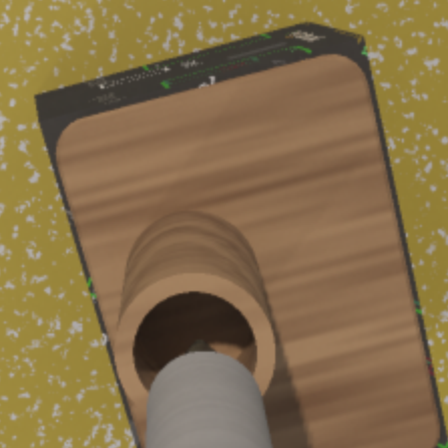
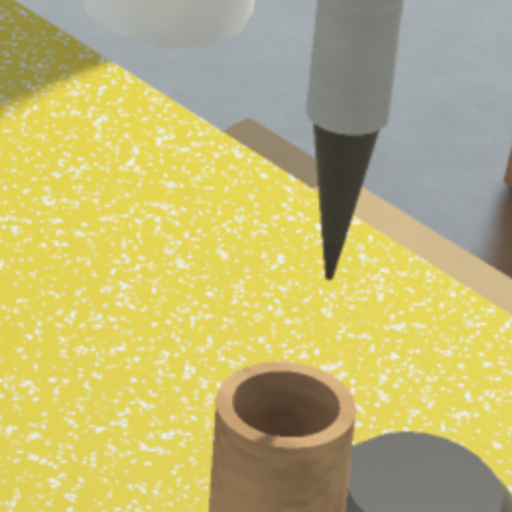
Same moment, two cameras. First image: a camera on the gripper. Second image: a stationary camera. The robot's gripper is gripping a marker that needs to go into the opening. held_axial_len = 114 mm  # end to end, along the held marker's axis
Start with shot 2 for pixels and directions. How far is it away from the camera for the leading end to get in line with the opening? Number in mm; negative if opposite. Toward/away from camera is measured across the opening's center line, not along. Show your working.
Shot 2: leading end at (329, 278), opening at (286, 403)
Shot 1: leading end at (199, 344), opening at (195, 353)
Let g be the gap along the axis, d the offset away from shot 2's camera, and s the offset to the right in shot 2
s ≈ 5.6 mm
In shot 2 it looks 22.5 mm out along the axis: 0.8 g + 0.61 d = 22.5
In shot 1 it looks -1.3 mm out along the axis: 0.25 g - 0.72 d - 0.65 s = -1.3
Solving: g = 24.2 mm, d = 5.2 mm
Answer: -5.2

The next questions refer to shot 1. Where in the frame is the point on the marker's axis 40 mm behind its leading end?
(206, 422)

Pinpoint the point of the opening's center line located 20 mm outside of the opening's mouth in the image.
(196, 388)

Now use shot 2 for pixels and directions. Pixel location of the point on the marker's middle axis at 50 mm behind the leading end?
(357, 28)

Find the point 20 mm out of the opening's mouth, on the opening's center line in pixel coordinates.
(294, 312)

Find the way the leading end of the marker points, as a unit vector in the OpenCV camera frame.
[-0.06, 0.87, 0.50]

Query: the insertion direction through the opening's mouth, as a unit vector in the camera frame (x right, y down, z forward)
[-0.05, 0.87, 0.50]

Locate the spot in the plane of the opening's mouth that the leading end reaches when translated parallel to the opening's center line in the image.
(318, 389)

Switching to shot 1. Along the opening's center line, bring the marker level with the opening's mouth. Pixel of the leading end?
(197, 305)
